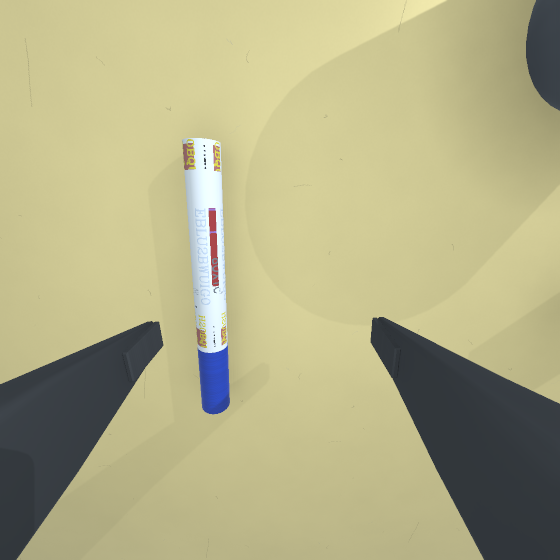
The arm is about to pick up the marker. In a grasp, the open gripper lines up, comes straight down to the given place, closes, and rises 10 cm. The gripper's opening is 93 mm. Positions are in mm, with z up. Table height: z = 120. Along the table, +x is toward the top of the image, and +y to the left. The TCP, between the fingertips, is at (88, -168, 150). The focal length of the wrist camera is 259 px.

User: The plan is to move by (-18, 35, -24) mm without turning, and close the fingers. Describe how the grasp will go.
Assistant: It's held firmly, and lifts cleanly.

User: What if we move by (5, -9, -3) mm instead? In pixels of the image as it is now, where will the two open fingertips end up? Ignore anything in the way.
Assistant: (183, 320) and (389, 317)

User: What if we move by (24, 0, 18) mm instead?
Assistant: (129, 298) and (395, 293)

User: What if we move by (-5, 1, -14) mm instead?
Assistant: (174, 328) and (358, 325)

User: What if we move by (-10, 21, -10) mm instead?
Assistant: (132, 341) and (319, 338)

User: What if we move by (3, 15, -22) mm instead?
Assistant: (152, 307) and (329, 304)

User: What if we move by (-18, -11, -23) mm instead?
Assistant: (206, 342) and (375, 339)
